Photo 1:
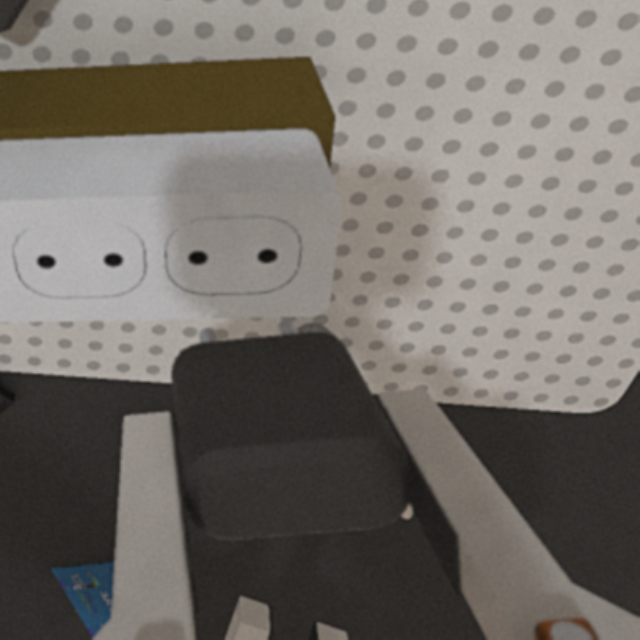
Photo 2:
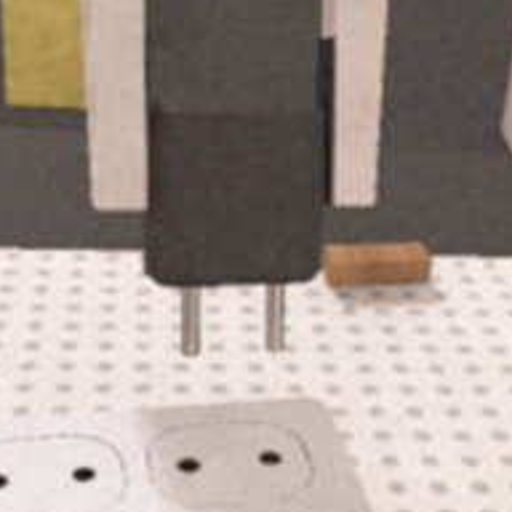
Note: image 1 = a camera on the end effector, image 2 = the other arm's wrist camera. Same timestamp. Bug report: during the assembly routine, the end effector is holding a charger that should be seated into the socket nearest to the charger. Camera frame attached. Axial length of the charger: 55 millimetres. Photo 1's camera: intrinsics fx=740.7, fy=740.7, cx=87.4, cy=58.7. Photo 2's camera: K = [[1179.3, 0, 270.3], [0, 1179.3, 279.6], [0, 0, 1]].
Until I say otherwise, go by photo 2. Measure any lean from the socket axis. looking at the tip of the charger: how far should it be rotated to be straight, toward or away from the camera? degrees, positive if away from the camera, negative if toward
+21°
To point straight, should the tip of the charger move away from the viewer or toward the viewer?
away
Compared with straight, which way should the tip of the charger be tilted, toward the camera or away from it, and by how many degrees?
Away from the camera, 21°
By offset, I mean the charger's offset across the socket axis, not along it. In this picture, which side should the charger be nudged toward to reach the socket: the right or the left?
It should be nudged toward the right.
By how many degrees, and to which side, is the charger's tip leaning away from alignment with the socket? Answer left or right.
3 degrees, right
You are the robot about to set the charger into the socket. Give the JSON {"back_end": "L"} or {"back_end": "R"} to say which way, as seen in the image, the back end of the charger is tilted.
{"back_end": "L"}
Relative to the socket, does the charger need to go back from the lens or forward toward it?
Forward toward the lens, 3 mm.
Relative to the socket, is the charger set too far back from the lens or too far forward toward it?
Too far back from the lens, 3 mm.
